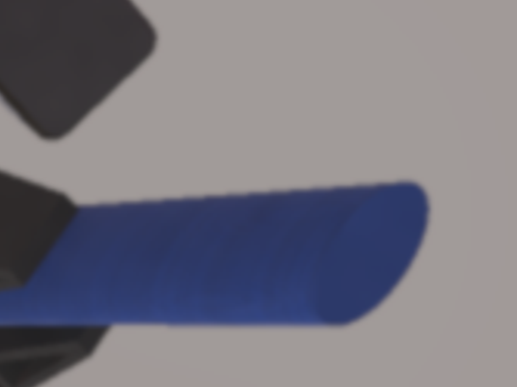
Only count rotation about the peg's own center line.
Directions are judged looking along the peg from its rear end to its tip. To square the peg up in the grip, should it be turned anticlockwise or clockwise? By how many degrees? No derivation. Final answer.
9° clockwise
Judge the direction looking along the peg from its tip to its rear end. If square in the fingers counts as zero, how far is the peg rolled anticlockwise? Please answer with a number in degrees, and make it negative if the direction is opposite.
-9
